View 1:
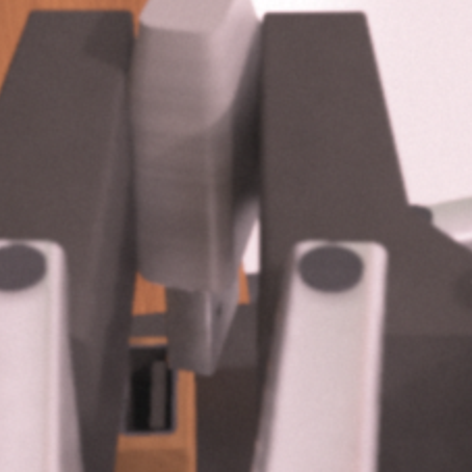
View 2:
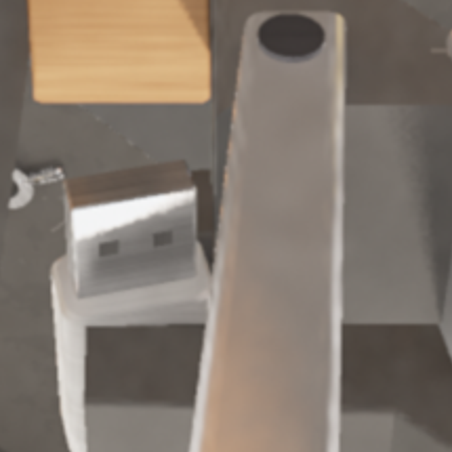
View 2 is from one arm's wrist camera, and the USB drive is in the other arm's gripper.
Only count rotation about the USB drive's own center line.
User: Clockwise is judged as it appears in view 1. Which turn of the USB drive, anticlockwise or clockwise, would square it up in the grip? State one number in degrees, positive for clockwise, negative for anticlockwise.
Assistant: -12
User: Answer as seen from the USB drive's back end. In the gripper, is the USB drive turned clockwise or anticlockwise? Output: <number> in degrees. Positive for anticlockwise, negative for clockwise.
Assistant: -12
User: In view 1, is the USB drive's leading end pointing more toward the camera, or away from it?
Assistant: away
